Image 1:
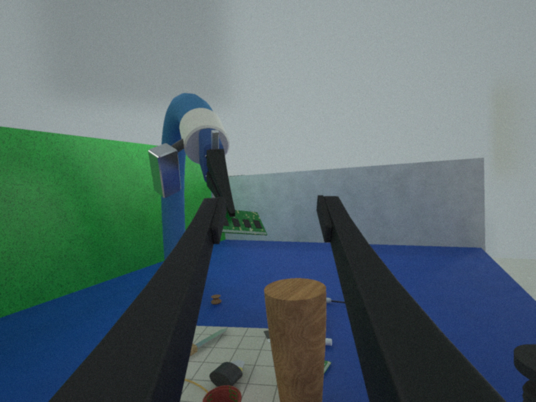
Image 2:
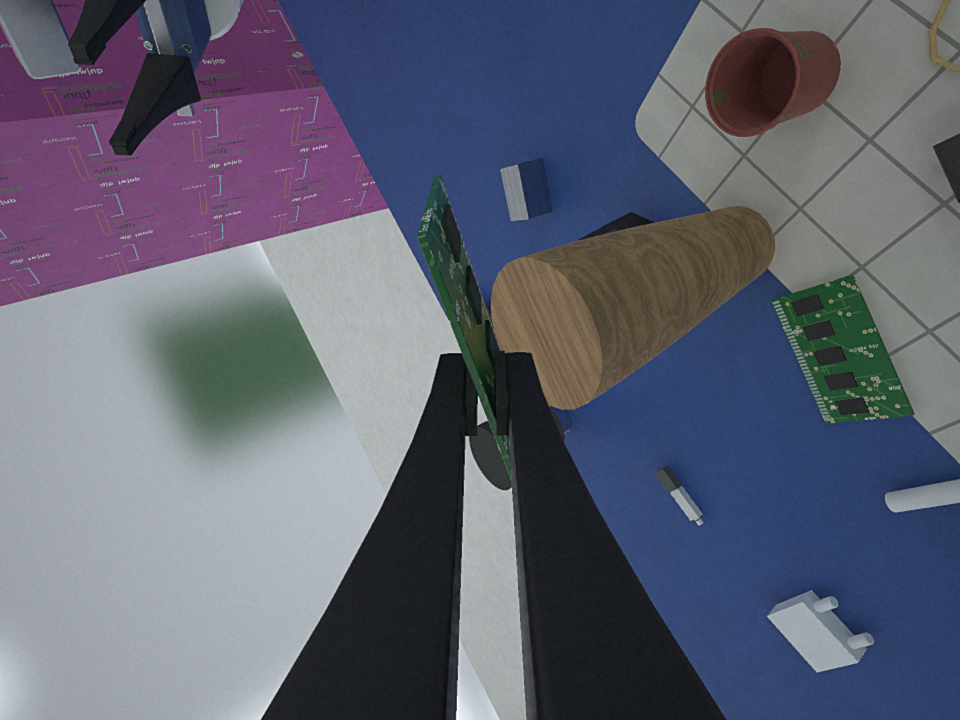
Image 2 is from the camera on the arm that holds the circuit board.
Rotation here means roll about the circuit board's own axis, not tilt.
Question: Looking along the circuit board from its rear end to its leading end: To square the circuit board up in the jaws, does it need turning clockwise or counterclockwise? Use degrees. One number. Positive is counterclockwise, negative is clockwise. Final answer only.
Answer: -16
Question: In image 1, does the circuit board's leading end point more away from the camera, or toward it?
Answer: toward
